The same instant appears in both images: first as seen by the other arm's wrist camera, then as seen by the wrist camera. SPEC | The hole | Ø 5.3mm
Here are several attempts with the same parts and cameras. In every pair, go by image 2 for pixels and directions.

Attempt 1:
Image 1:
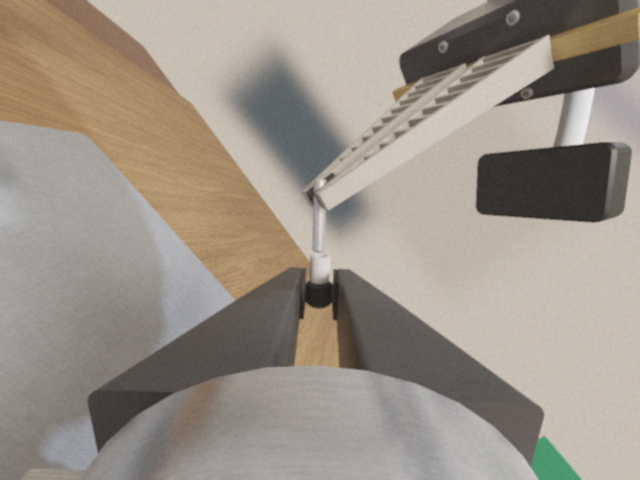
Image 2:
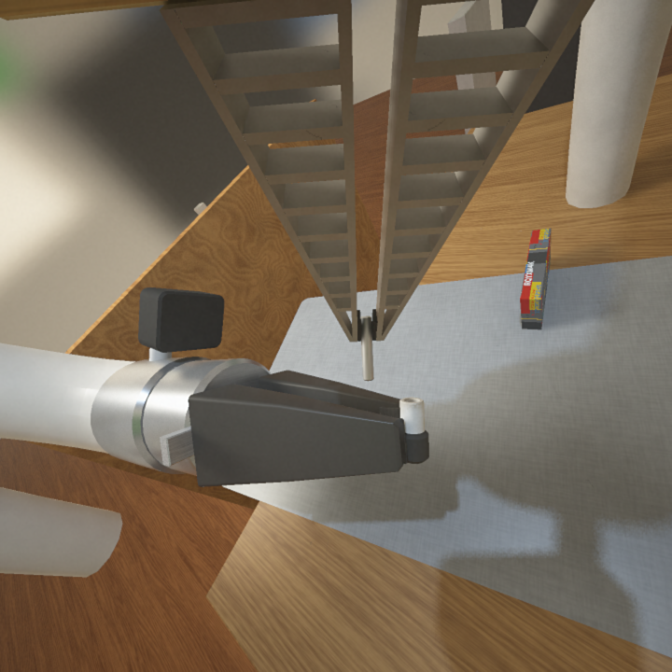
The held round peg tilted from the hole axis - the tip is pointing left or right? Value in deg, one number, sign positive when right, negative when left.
0

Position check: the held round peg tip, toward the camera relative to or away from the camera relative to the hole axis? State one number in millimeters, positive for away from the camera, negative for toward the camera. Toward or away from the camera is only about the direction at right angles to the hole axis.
8.2
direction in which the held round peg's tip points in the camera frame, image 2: [0.05, 1.00, 0.07]
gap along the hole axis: 6.6 mm

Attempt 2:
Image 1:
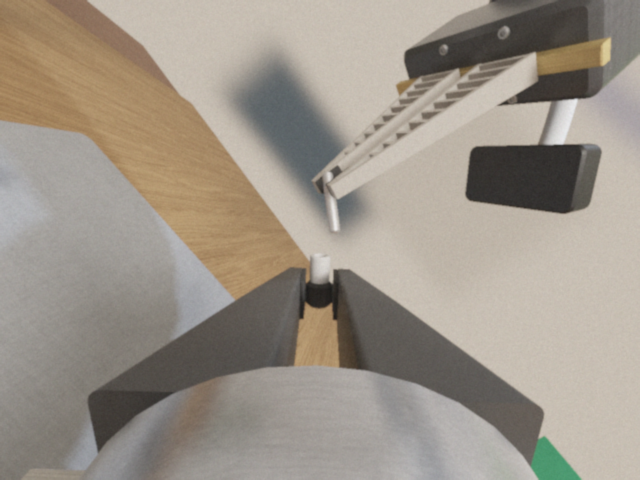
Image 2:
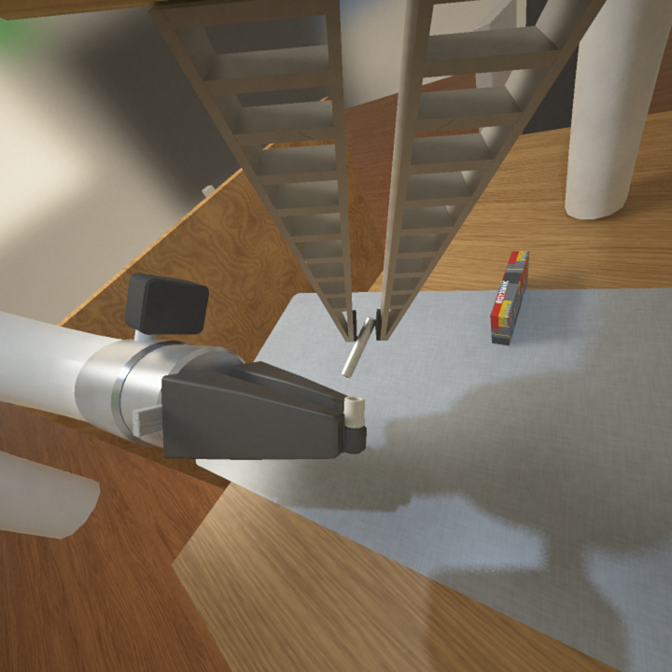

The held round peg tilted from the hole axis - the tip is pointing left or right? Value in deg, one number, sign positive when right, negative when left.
-21

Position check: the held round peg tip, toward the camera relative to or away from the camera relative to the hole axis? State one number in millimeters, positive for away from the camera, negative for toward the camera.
-4.5
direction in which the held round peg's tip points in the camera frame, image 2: [-0.41, 0.91, 0.12]
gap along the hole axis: 11.0 mm

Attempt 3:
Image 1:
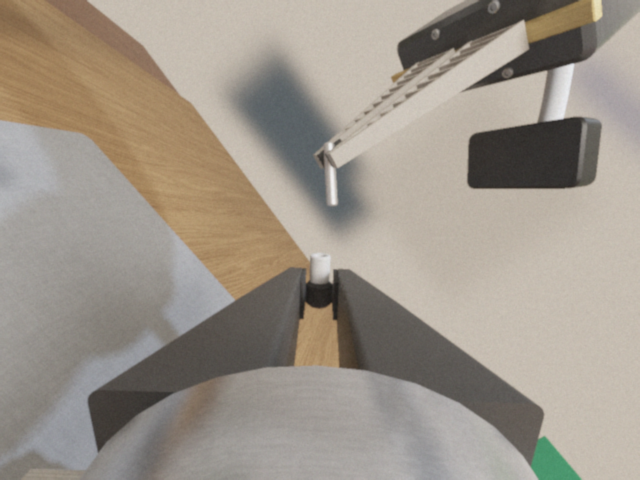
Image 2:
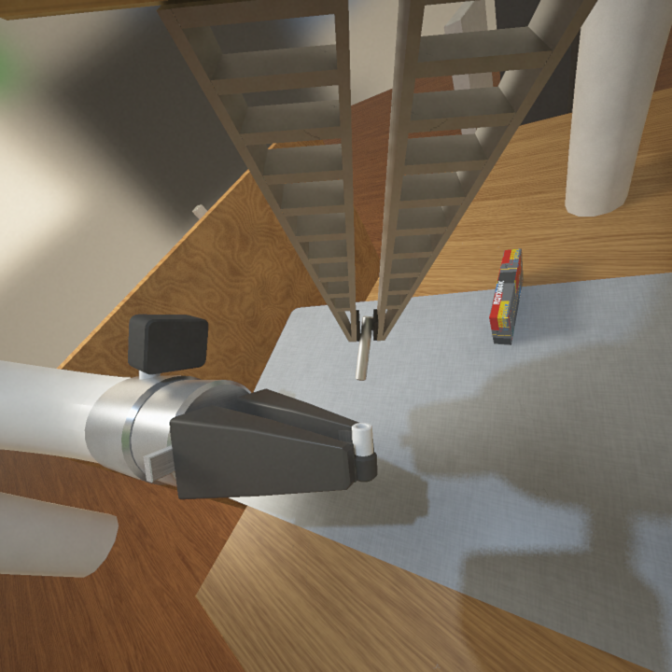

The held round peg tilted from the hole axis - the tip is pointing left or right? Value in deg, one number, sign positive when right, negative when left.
-9

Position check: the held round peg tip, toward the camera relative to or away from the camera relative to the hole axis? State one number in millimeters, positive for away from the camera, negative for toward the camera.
-5.5
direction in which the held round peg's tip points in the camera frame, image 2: [-0.11, 0.99, 0.06]
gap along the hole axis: 22.5 mm
